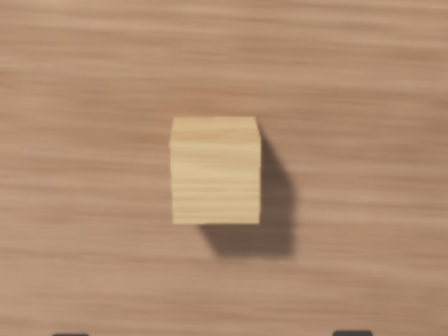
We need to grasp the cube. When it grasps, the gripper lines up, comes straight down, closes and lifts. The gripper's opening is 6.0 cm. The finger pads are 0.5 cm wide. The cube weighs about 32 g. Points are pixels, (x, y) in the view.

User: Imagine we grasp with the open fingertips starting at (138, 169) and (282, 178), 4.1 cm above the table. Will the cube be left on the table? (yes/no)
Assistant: yes
